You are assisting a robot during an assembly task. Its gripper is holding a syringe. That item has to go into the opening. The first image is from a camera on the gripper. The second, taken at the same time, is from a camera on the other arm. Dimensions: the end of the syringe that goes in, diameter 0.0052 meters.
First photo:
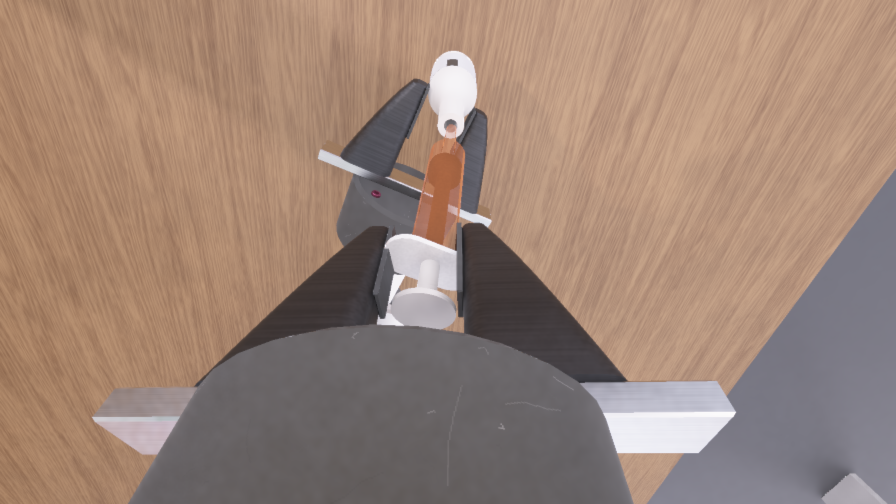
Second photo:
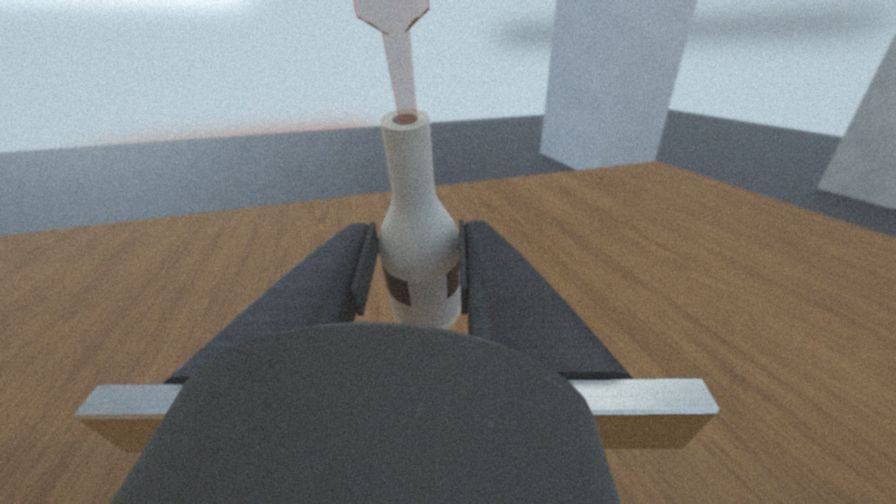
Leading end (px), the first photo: (451, 129)
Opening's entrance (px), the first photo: (450, 125)
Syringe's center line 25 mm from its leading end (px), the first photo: (446, 161)
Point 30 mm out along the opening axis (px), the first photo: (448, 161)
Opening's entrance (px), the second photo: (404, 119)
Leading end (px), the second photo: (408, 118)
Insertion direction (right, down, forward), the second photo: [0.03, 0.71, 0.70]
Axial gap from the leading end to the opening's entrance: 1 mm
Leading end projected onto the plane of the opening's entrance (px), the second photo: (408, 120)
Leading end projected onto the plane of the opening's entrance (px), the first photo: (451, 128)
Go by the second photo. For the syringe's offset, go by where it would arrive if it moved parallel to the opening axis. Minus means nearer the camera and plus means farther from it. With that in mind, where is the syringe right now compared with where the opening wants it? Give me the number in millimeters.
-1 mm
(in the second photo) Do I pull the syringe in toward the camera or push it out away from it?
Push it out away from the camera, 1 mm.
